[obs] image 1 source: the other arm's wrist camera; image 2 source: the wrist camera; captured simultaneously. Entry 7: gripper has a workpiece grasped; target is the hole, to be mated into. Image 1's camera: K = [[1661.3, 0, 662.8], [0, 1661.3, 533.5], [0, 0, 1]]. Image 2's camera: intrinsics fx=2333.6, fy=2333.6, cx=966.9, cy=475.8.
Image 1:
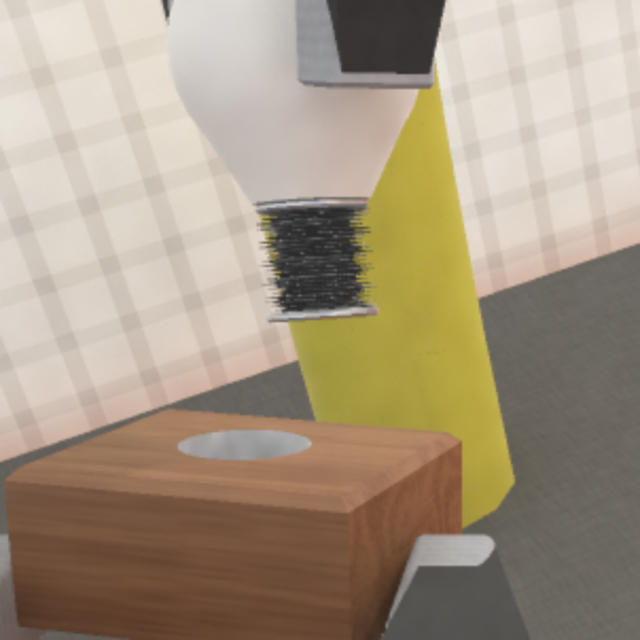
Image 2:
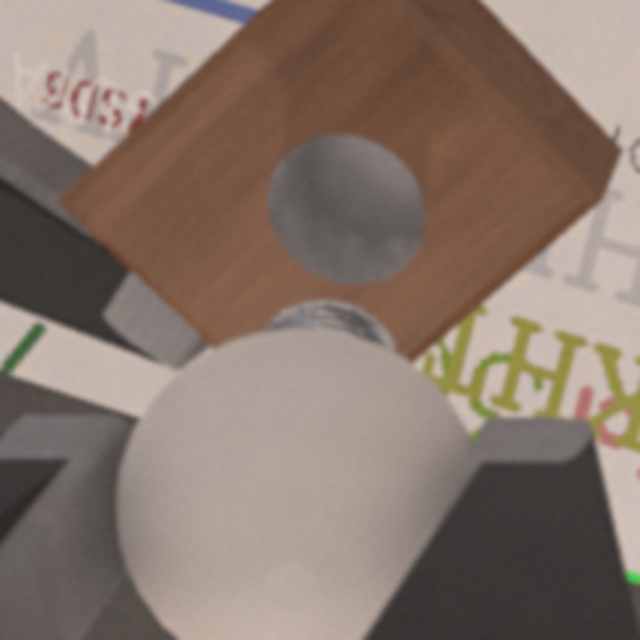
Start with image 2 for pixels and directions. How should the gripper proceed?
Tilt the workpiece's rear end 10° left, pivoting on its leading end. Shift the workpiece 0.0091 m up in the image. Then slide it straight in.
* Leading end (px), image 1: [322, 319]
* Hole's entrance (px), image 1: [245, 444]
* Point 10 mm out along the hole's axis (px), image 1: [240, 347]
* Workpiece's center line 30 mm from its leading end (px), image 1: [294, 20]
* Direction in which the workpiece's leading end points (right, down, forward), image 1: [0.07, 0.99, 0.15]
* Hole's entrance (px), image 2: [346, 210]
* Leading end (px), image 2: [327, 364]
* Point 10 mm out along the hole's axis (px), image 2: [319, 249]
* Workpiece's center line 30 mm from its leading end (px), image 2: [301, 524]
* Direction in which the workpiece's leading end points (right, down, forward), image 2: [-0.18, -0.42, 0.89]
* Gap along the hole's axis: 0.0122 m
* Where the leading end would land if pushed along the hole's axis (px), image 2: [360, 311]
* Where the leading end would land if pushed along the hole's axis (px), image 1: [326, 434]
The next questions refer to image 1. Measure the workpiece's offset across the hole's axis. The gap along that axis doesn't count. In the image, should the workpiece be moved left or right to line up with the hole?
Left
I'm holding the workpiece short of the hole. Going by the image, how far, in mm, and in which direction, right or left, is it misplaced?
8.3 mm, right
